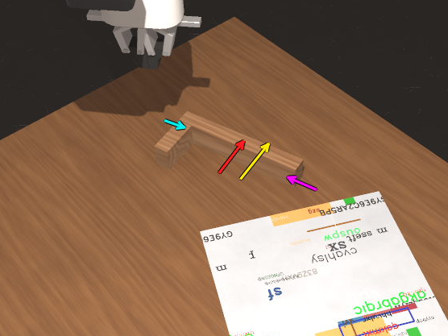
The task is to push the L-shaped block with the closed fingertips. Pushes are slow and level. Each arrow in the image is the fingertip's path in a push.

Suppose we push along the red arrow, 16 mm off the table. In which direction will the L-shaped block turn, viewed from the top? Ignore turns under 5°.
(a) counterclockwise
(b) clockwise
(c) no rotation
a
